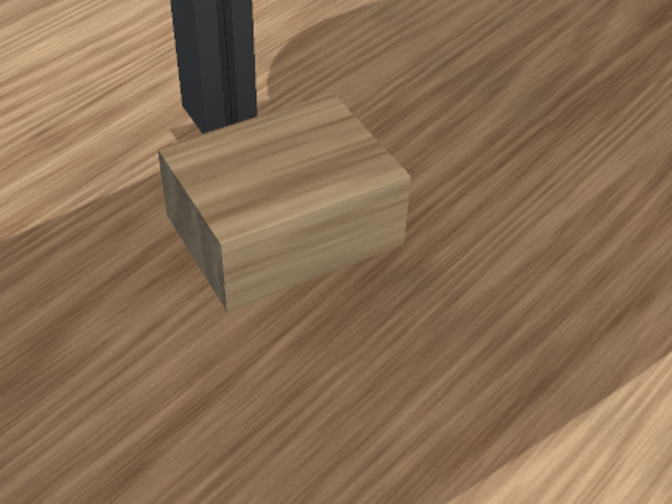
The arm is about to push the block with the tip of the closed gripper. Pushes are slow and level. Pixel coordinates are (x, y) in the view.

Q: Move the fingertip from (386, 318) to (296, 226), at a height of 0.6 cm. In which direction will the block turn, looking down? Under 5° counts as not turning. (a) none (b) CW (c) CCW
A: a
